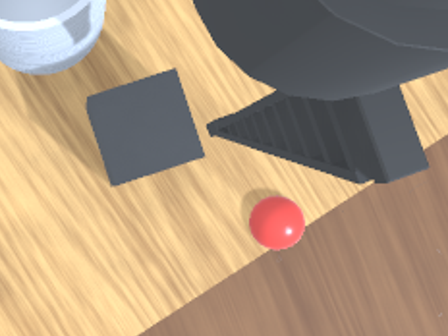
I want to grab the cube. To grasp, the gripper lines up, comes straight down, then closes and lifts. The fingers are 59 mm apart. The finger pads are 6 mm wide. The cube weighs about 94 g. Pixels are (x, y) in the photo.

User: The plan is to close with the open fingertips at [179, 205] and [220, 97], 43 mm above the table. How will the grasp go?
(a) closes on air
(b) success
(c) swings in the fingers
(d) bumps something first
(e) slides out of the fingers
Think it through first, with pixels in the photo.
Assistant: Way in: clear.
The fingers overlap it by 4 mm from their tips.
They meet a corner or a slope.
That's too steep for friction to hold.
Answer: e
